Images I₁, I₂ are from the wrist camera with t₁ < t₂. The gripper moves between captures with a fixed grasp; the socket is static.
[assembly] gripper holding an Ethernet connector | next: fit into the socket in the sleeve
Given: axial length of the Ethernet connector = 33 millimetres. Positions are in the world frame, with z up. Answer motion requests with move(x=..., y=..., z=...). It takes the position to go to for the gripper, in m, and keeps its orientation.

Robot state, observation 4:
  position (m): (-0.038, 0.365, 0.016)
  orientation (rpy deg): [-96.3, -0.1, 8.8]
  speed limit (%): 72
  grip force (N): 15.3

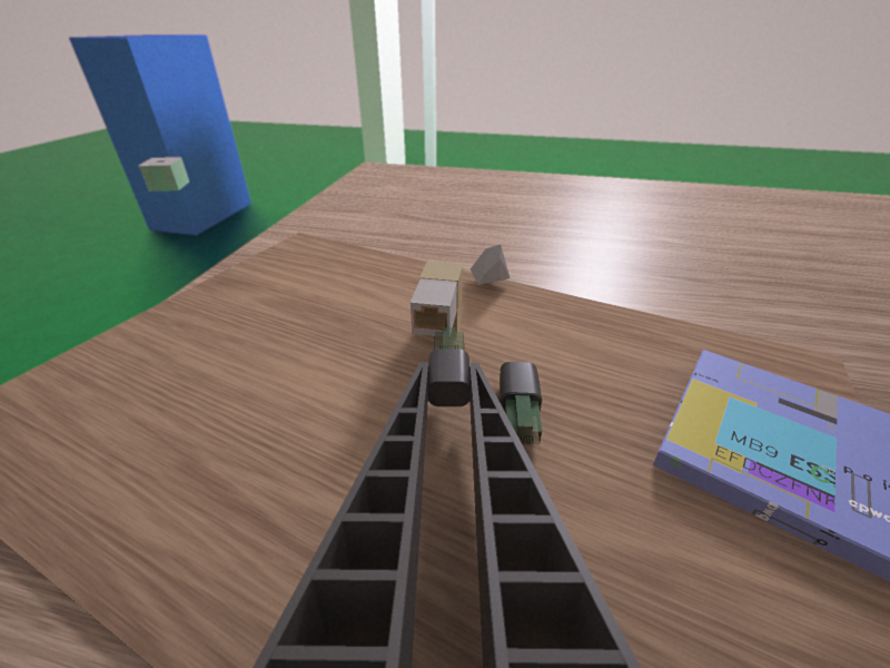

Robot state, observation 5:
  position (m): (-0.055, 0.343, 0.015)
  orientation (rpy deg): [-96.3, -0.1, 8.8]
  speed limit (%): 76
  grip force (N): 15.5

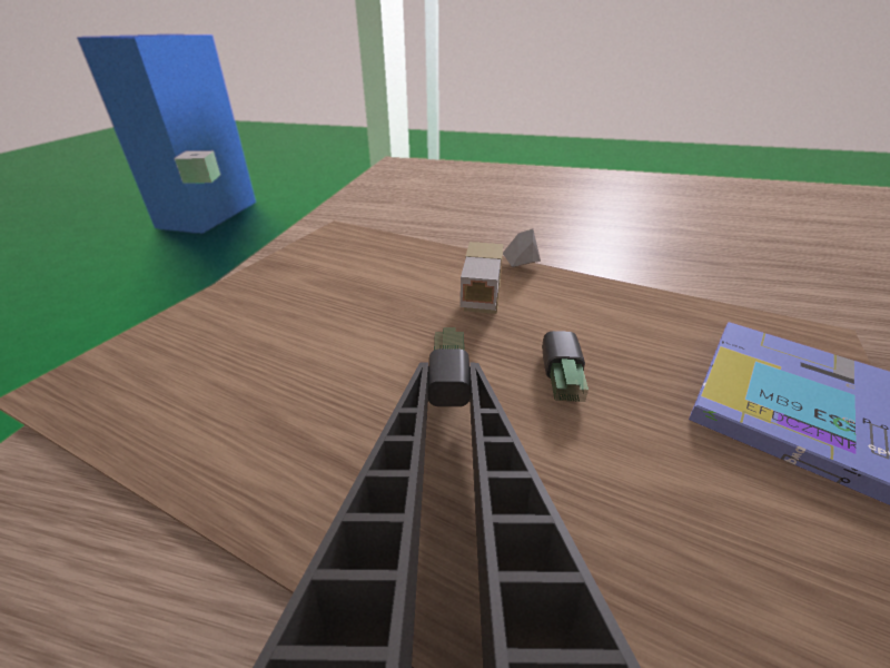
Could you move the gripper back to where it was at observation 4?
move(x=-0.038, y=0.365, z=0.016)
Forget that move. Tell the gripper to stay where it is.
move(x=-0.055, y=0.343, z=0.015)
